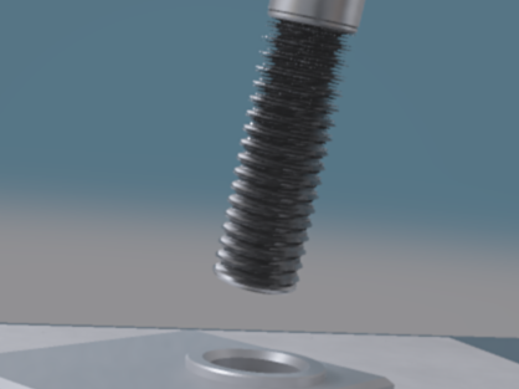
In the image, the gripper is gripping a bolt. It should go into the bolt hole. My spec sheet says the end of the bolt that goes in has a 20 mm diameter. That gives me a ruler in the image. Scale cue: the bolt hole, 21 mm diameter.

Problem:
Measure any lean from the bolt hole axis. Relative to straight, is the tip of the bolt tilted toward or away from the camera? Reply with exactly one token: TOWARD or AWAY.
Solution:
AWAY
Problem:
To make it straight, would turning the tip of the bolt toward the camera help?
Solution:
Yes
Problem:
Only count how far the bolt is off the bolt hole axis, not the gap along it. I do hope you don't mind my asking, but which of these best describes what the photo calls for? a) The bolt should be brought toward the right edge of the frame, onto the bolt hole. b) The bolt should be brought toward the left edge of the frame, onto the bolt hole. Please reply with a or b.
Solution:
a
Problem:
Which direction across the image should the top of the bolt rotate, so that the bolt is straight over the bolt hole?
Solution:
Left
